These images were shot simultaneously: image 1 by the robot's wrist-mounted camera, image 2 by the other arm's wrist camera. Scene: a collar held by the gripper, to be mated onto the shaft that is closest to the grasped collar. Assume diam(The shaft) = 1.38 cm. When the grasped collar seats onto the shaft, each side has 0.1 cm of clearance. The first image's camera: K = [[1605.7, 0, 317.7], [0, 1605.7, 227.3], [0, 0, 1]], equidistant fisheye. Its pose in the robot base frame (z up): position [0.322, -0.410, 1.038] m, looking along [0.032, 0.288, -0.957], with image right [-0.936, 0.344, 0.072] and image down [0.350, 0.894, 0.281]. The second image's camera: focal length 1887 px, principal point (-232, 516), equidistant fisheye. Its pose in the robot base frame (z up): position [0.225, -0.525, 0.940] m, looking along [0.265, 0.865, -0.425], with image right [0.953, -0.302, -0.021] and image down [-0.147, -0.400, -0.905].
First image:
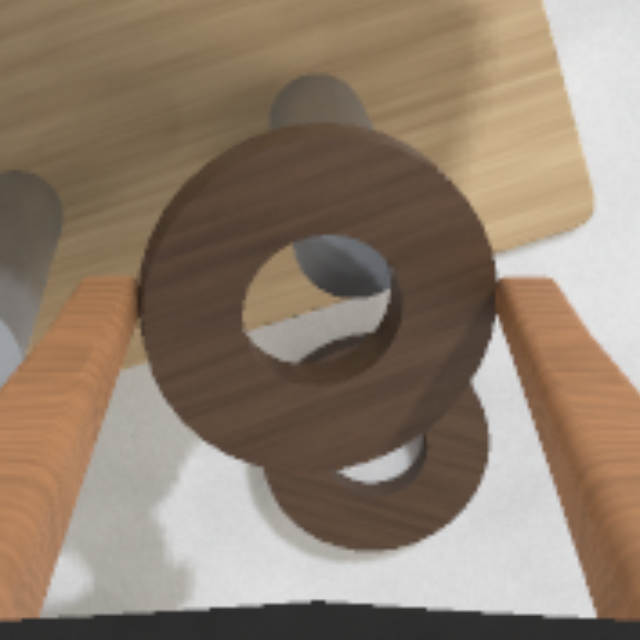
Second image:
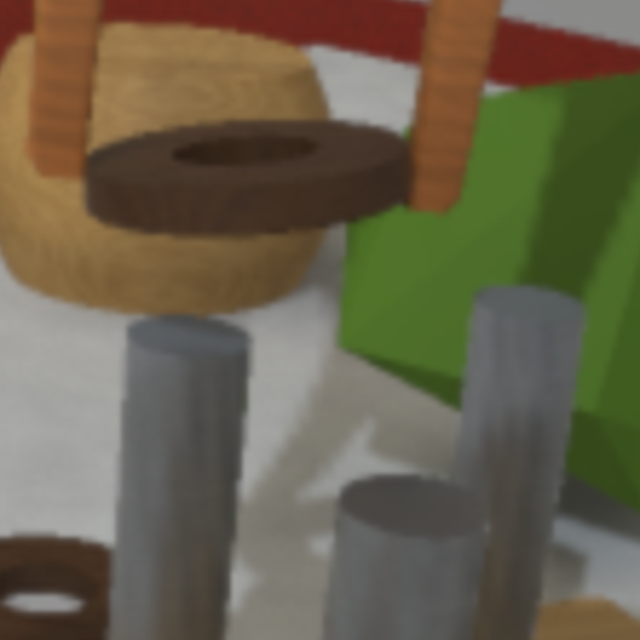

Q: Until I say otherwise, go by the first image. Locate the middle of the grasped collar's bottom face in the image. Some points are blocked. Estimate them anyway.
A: (313, 292)

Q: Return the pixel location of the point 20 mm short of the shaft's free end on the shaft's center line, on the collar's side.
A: (375, 298)

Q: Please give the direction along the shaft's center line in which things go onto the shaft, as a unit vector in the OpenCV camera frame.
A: [-0.07, -0.28, 0.96]

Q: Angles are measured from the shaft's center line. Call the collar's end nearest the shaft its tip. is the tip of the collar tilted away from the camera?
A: no

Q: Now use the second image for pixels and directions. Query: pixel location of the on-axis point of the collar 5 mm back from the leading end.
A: (245, 151)

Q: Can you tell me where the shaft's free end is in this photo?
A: (189, 335)

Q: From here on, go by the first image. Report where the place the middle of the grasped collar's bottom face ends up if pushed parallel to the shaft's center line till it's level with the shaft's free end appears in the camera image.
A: (303, 246)

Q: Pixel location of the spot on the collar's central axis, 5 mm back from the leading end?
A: (323, 311)

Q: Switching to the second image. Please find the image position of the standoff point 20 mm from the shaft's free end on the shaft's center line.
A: (199, 157)

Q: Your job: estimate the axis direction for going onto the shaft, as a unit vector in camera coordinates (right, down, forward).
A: [0.02, 0.90, 0.43]

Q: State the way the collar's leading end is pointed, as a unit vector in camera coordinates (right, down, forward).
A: [0.14, 0.92, 0.36]

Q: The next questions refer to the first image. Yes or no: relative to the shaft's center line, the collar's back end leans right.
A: yes

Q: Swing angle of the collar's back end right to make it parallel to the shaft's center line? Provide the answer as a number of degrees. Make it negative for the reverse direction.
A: -6

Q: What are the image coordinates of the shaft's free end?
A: (356, 239)

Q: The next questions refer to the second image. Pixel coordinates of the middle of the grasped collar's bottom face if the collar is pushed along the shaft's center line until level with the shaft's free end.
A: (239, 333)

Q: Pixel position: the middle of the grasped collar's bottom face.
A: (248, 197)

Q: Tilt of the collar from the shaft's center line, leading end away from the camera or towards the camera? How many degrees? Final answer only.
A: towards, 2°

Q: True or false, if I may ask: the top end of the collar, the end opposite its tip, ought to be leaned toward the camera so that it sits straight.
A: True
